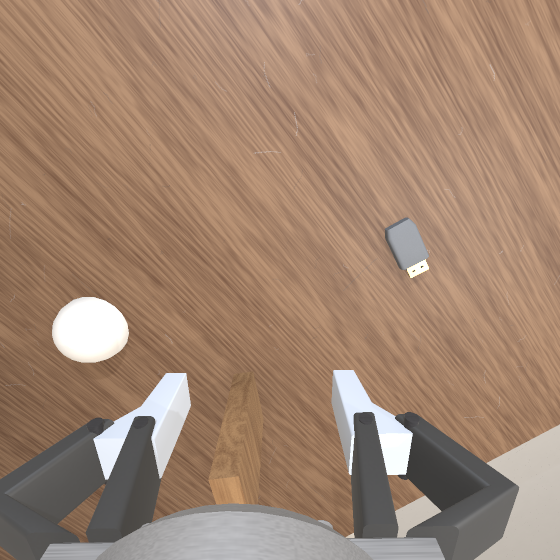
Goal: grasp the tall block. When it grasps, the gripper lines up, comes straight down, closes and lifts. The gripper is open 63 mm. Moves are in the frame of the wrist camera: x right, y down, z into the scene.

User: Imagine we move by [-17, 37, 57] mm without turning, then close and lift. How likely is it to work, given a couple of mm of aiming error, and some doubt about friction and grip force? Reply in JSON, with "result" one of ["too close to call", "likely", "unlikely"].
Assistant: {"result": "too close to call"}
